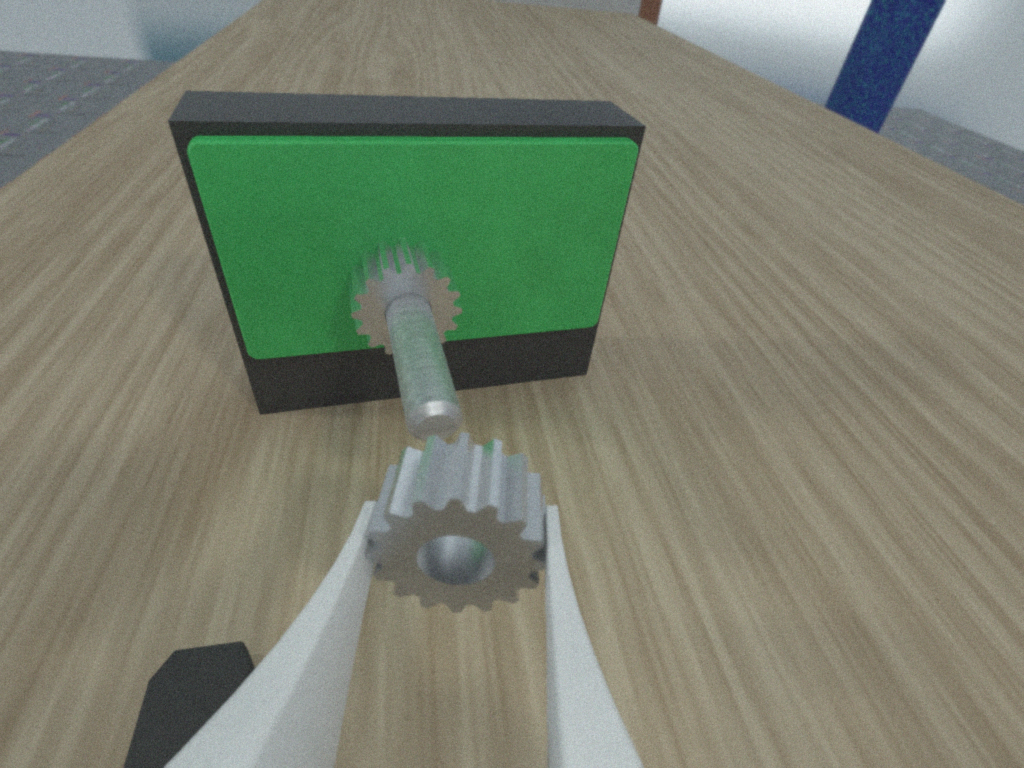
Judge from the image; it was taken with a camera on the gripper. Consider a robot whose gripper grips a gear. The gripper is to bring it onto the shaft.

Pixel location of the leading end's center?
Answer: x=464, y=493
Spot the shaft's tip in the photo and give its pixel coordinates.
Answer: x=436, y=428
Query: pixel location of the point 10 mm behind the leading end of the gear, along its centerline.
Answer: x=459, y=536
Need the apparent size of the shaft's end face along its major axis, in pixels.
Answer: 39 px
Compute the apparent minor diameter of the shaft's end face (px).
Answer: 26 px
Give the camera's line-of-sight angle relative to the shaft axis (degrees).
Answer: 47.2°
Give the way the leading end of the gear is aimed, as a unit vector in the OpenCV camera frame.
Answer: [0.03, -0.58, 0.82]
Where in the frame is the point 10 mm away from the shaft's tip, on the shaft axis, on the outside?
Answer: x=445, y=463
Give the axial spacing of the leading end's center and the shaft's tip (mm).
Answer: 20.0 mm
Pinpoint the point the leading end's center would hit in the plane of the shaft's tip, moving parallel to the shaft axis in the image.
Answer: x=445, y=419
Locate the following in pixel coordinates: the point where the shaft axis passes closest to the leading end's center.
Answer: x=454, y=503
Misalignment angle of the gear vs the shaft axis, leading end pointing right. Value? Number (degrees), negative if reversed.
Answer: 16.5
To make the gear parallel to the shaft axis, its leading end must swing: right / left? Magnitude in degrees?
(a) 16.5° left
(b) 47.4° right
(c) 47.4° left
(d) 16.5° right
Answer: a
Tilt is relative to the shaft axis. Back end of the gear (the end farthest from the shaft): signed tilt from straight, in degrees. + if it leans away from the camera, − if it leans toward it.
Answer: -9.3°
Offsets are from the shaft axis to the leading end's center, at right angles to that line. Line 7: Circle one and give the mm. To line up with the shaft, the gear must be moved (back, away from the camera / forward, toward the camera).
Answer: Back, away from the camera, 2.1 mm
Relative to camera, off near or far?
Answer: Near
